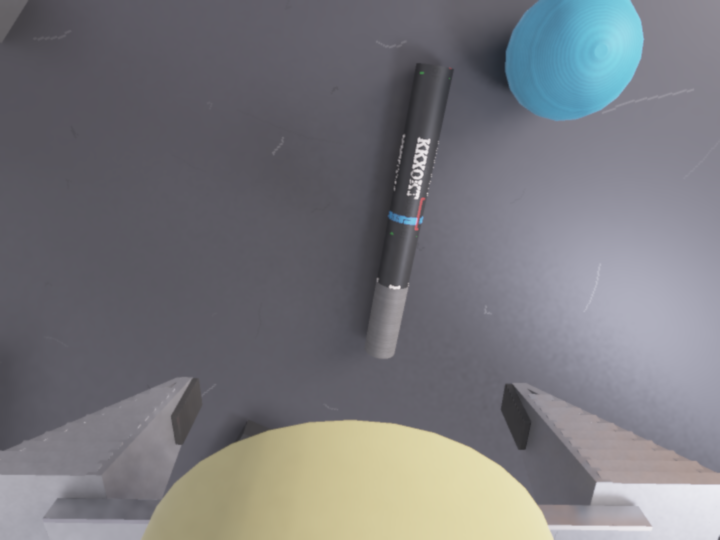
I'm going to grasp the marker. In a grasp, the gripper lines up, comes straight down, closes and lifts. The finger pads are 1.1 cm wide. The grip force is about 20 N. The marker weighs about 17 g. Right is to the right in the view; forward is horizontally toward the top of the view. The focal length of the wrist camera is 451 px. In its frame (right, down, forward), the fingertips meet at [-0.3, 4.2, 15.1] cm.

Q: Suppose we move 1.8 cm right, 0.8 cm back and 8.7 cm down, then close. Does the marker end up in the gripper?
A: Yes
